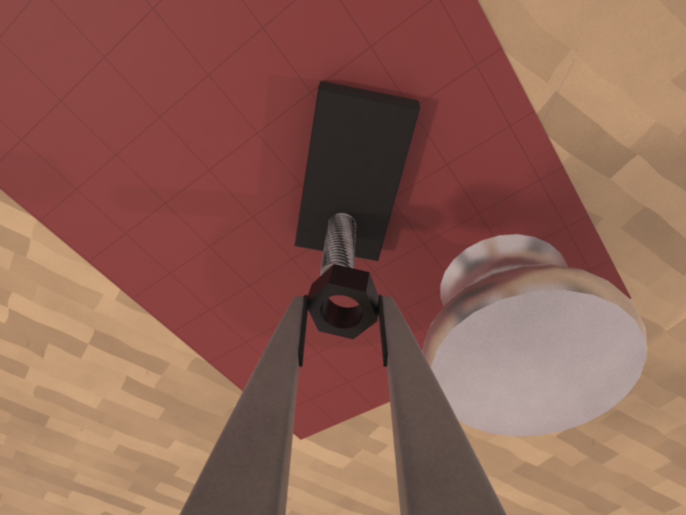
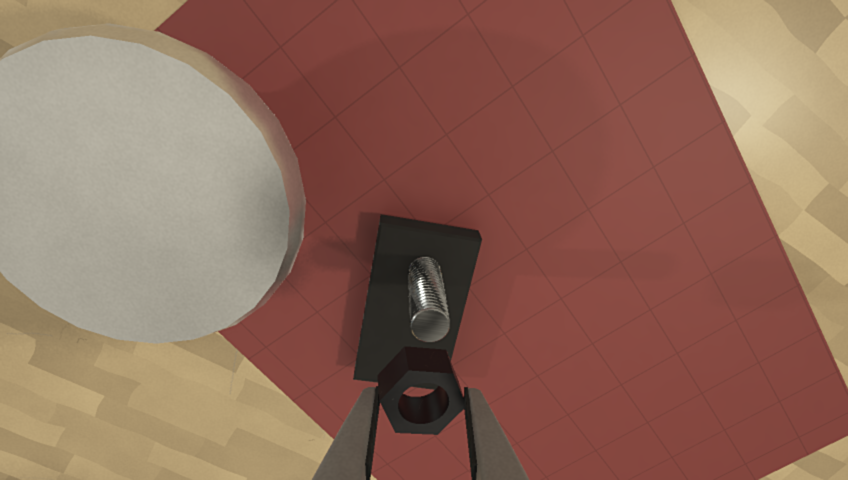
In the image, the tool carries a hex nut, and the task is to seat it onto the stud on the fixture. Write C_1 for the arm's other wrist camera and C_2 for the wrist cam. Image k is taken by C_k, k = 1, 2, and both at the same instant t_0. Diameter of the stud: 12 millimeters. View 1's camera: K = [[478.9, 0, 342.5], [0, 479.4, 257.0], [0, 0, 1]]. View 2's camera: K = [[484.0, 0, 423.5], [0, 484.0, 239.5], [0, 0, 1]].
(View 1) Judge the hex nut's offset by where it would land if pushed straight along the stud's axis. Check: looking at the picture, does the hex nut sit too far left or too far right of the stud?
Too far right

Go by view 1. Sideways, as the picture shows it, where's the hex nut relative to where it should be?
Too far right

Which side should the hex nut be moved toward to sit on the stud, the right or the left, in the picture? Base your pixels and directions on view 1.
left

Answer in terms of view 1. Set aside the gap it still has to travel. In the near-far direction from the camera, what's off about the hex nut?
It's too near the camera.

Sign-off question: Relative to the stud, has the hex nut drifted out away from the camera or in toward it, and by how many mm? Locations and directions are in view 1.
In toward the camera, 6.3 mm

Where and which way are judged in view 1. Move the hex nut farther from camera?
Yes

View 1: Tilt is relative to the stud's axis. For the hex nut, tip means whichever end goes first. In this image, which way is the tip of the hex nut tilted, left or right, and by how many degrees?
Right, 5 degrees

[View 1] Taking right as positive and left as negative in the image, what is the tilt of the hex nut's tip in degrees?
5°

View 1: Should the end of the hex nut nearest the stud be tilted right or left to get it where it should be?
left
